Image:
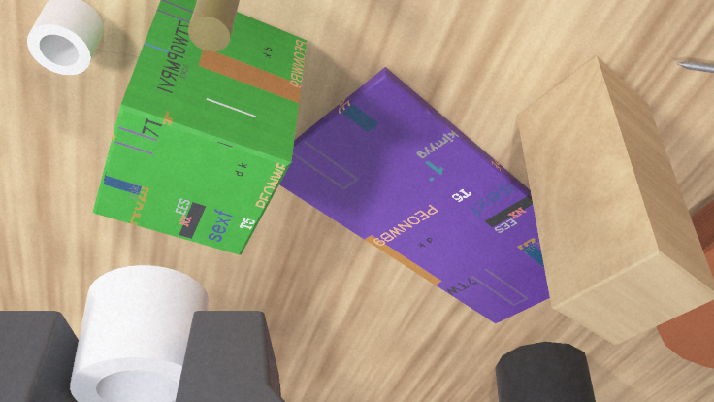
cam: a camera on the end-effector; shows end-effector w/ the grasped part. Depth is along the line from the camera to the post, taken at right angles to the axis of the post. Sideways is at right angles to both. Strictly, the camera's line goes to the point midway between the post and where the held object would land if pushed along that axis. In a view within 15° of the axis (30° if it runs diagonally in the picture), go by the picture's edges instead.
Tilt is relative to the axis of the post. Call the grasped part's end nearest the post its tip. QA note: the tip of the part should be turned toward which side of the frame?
Right
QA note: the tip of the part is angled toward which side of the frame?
Left
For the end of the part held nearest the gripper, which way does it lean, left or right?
right
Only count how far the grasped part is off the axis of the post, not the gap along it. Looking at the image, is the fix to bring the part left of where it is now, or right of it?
The fix is to bring it left.
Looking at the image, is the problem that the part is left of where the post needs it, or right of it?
It's right of it.
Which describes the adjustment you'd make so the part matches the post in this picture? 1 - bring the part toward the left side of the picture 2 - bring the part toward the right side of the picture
1
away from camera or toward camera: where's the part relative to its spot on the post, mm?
away from camera, 4 mm
